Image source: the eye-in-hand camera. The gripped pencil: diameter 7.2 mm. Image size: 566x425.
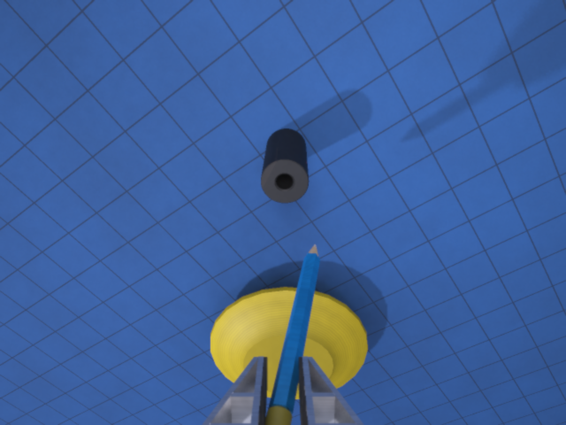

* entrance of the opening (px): (284, 182)
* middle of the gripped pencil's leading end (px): (315, 245)
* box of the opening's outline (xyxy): [276, 174, 293, 190]
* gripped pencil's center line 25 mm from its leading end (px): (307, 279)
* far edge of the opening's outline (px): (285, 190)
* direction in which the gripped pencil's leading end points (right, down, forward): [0.19, -0.49, 0.85]
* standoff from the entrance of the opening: 17.2 mm
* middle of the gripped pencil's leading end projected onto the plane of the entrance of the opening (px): (313, 225)

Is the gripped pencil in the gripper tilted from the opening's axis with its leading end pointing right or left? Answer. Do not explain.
right

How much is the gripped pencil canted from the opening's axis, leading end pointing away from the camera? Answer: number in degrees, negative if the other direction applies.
1

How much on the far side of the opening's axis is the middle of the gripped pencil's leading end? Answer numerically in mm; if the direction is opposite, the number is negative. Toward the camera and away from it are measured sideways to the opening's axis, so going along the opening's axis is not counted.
24.4

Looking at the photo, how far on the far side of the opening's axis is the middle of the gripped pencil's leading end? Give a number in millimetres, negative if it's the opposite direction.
24.4
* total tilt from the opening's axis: 9°
